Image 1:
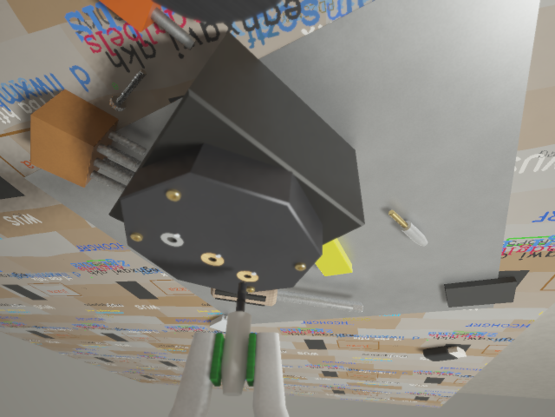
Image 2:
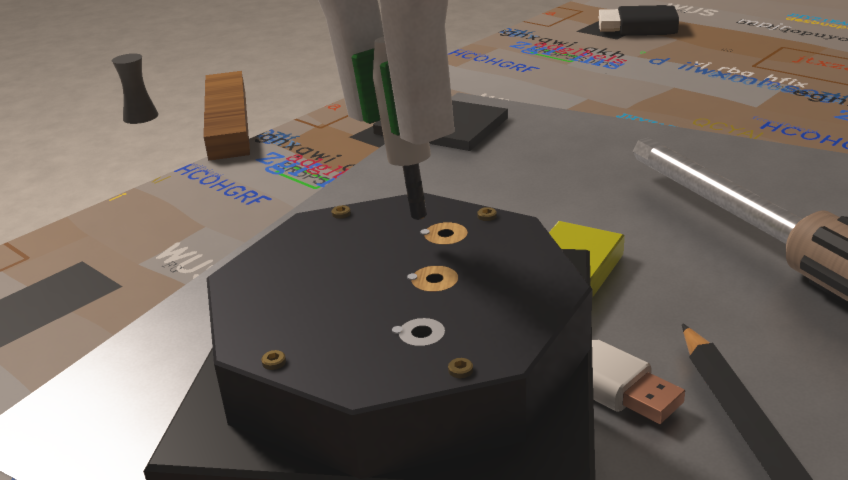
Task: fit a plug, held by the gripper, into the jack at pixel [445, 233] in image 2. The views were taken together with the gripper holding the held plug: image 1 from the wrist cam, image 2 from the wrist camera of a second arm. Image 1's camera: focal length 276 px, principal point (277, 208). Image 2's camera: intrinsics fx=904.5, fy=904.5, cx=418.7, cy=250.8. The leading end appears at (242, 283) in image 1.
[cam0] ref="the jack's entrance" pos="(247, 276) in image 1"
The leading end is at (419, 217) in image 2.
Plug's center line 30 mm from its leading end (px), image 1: (235, 362)
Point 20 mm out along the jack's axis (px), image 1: (238, 321)
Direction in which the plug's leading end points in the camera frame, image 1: [0.00, -0.73, 0.69]
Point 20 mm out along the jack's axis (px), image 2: (441, 151)
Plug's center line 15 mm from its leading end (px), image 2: (408, 152)
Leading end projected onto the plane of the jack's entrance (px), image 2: (421, 243)
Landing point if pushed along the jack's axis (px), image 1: (245, 269)
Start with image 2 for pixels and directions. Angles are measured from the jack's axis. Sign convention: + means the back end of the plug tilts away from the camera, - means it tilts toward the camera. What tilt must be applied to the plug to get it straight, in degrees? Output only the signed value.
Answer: -4
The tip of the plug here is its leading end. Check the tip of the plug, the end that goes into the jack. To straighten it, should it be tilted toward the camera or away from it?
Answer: Away from it
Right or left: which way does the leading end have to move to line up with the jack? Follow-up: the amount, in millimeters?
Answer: Right, 5.6 mm
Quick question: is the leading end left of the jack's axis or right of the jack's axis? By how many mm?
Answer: Left, 5.6 mm
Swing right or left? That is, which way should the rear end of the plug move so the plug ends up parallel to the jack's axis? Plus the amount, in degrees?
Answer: Right, 5°
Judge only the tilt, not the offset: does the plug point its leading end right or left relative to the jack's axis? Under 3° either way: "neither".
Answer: Right
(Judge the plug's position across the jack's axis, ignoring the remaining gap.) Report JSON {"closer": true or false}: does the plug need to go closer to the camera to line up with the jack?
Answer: {"closer": false}
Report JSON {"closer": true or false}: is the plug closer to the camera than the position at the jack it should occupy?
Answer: {"closer": true}
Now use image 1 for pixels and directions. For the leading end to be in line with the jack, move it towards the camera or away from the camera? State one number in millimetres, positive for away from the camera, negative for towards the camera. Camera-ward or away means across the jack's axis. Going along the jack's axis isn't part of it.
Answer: 6.5
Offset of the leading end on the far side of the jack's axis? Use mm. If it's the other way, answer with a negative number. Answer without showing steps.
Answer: -6.5
